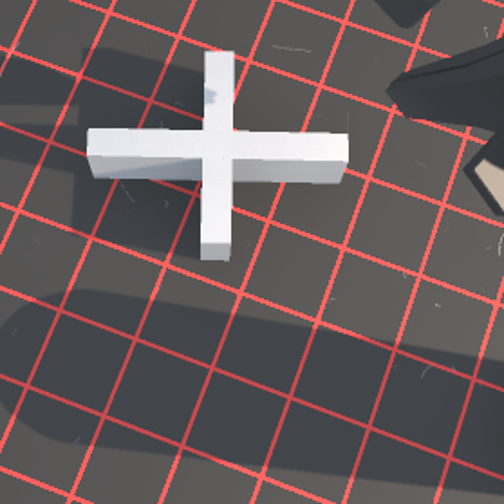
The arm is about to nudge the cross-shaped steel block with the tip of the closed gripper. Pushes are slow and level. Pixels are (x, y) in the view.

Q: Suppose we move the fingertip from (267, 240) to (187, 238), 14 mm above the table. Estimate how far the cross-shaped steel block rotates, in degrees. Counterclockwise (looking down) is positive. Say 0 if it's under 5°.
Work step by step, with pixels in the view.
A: In the view, it goes mostly left.
The center of mass is at (217, 156).
The push's line passes below the center of mass.
Pushing left, below the center of mass, turns it clockwise.
Answer: -24
